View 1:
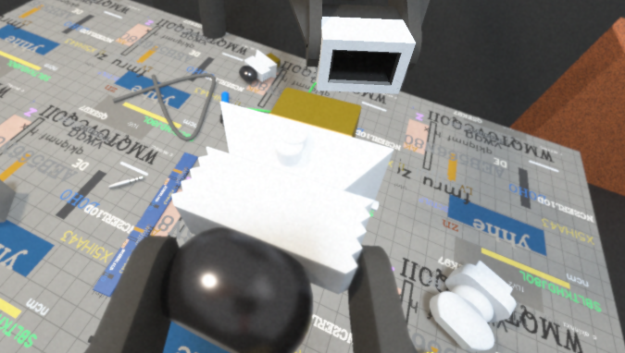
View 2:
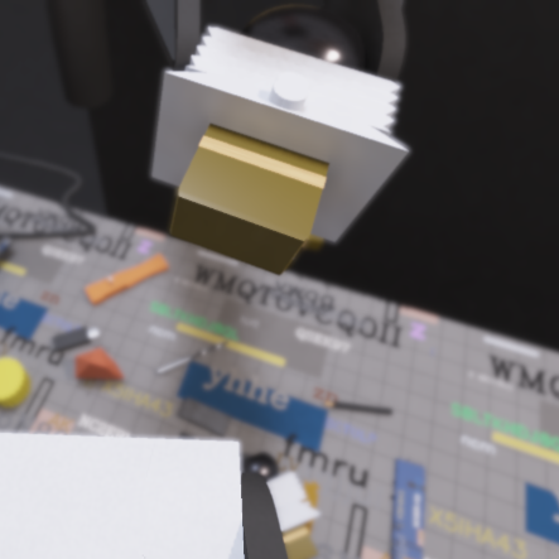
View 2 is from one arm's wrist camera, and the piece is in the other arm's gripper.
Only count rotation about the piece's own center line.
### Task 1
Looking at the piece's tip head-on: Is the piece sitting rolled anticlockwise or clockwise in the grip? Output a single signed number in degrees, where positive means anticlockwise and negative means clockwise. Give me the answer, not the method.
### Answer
-3
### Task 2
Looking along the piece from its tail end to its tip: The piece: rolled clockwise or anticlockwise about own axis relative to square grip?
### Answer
Anticlockwise
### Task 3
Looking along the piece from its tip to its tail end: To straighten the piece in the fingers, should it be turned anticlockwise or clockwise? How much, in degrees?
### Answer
Anticlockwise, 3°
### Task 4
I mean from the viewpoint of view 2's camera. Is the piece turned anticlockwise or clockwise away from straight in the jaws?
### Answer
Clockwise
